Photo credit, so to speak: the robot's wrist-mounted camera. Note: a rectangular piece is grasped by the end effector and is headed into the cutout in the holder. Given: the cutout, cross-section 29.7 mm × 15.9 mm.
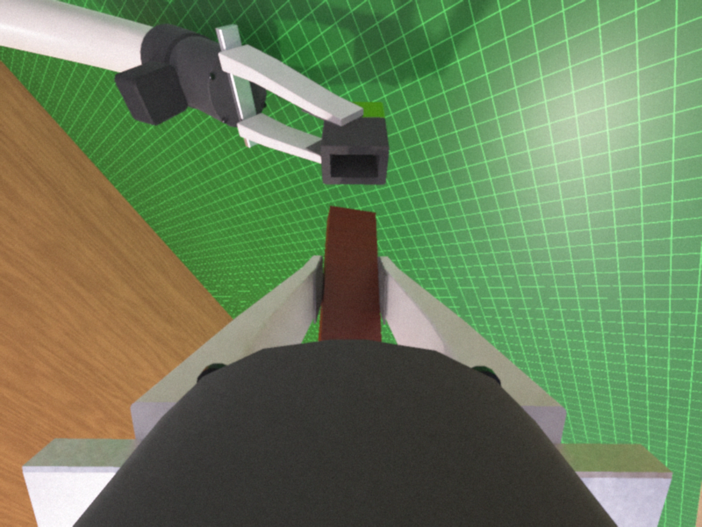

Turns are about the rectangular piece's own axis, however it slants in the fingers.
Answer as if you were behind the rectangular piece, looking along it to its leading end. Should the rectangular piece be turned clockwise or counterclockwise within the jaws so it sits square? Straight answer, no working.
counterclockwise
